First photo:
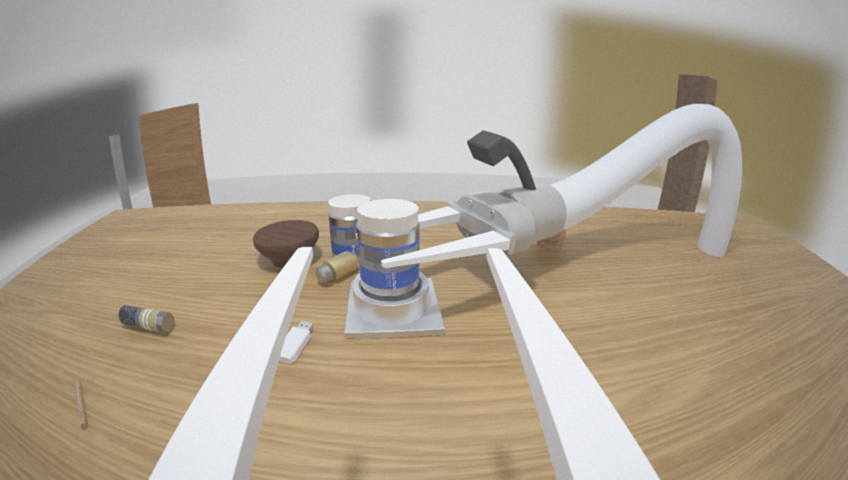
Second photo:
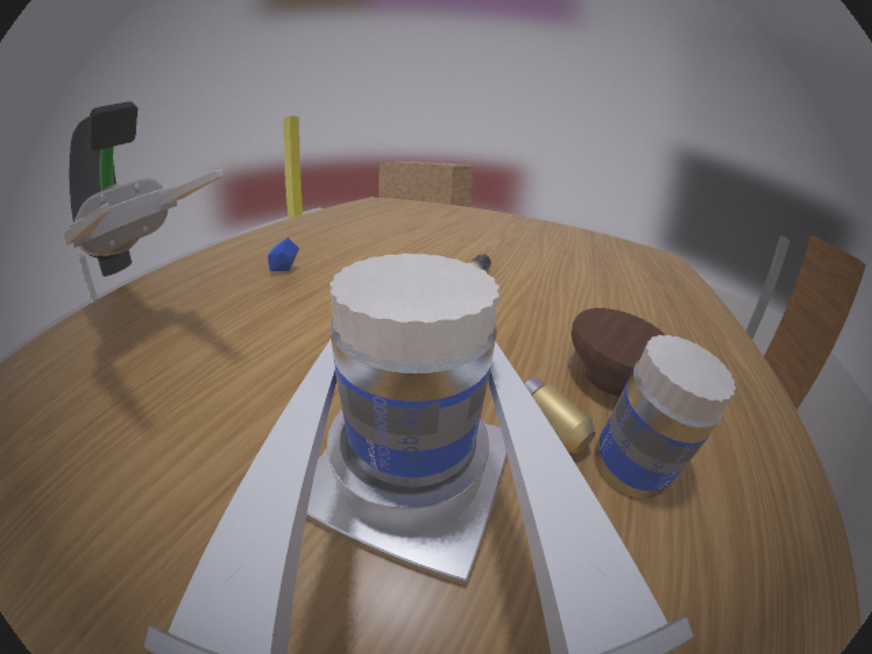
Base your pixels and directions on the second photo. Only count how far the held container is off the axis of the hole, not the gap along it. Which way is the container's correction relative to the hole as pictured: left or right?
Left
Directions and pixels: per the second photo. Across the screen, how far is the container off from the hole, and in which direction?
2 mm to the right
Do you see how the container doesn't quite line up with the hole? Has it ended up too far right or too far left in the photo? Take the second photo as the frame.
It's ended up too far right.
